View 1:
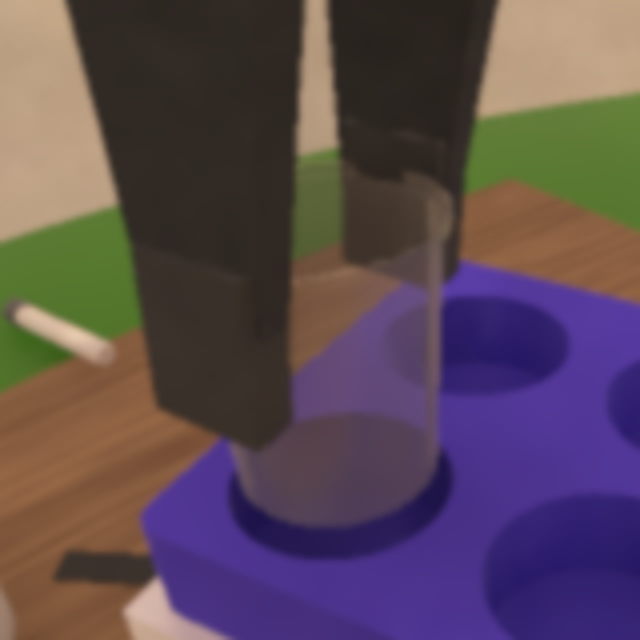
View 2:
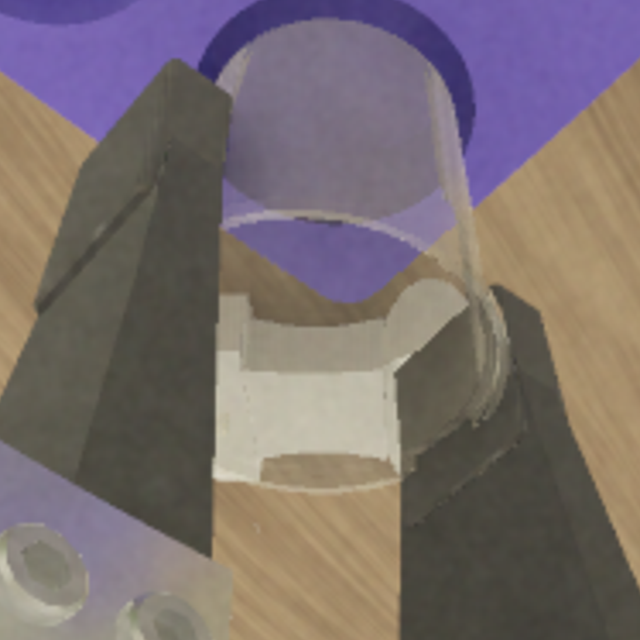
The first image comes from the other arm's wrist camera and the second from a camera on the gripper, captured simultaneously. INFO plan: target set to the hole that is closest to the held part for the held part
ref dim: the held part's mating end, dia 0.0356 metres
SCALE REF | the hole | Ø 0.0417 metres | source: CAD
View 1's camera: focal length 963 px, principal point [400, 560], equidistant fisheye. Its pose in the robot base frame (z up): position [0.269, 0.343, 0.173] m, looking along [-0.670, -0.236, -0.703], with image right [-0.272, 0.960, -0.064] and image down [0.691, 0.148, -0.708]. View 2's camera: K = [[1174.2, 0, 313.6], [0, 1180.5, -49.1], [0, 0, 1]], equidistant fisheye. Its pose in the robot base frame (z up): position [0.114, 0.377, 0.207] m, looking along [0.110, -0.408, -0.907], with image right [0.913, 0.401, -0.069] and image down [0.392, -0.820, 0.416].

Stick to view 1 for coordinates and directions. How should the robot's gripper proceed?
It's lined up and straight, so slide it straight in.
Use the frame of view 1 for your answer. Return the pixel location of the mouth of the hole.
[339, 480]
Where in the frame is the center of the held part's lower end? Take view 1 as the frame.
[337, 459]
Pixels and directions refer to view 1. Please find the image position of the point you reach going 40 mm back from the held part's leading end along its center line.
[311, 259]
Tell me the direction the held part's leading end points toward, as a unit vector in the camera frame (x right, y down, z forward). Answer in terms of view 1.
[0.06, 0.71, 0.71]
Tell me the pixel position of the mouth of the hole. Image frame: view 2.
[332, 112]
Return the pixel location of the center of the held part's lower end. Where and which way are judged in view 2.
[331, 129]
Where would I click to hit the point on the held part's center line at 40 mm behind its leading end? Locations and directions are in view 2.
[312, 319]
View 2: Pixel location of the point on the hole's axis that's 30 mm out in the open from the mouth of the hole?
[319, 240]
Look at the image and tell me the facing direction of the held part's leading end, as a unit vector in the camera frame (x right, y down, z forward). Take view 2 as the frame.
[0.07, -0.41, 0.91]
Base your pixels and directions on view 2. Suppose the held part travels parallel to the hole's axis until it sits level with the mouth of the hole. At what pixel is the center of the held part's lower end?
[333, 110]
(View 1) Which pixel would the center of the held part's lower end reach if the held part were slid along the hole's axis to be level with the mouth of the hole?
[340, 480]
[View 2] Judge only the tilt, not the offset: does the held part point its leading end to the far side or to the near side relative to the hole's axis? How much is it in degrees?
0°
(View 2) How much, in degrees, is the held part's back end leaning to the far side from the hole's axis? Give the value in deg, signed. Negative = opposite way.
0
